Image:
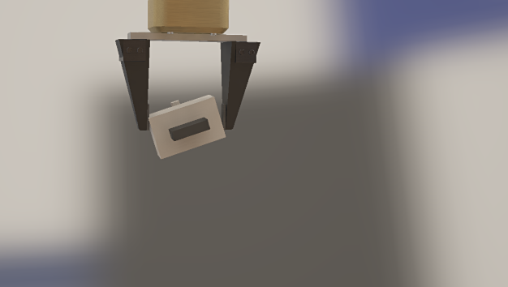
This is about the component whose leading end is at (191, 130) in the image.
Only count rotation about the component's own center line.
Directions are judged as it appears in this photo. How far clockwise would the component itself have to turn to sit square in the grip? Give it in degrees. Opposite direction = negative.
18

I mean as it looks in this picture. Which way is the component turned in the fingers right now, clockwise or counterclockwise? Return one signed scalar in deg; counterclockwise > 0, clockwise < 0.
18
